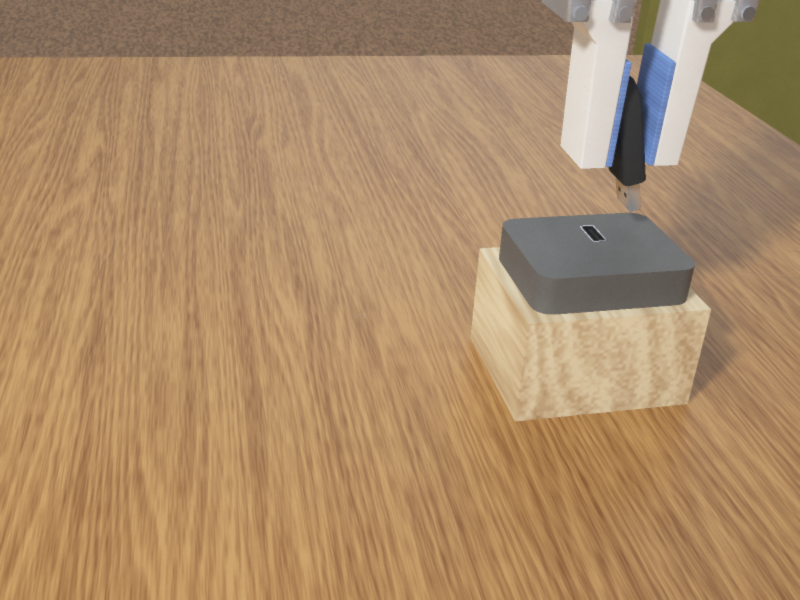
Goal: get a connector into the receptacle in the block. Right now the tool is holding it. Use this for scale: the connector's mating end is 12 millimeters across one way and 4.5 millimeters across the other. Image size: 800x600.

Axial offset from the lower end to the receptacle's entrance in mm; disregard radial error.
7.4 mm

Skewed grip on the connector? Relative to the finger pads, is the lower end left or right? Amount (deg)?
right, 14°

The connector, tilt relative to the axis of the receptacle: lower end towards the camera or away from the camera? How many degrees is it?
away, 7°

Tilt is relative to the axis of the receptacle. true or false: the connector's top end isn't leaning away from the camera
true

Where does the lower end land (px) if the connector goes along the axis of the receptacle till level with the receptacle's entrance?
(625, 221)

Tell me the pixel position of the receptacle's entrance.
(593, 233)

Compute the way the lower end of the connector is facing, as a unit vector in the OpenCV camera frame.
[0.19, 0.81, 0.55]

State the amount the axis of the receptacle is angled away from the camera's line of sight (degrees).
65°

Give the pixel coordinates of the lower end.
(628, 203)

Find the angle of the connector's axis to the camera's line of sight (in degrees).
60°

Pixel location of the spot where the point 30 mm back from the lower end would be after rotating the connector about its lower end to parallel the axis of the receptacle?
(643, 127)

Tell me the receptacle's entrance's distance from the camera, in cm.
35.6 cm

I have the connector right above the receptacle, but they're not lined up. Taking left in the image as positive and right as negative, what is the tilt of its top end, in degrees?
12°

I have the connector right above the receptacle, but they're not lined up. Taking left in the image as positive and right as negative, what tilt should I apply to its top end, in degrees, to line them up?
-12°

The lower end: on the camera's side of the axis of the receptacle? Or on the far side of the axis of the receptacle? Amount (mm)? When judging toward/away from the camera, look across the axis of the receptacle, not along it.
far side, 15.0 mm

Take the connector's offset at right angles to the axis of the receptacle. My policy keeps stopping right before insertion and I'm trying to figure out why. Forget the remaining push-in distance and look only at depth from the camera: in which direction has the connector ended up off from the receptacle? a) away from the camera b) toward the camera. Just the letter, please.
a

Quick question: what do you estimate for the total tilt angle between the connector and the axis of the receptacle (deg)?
14°
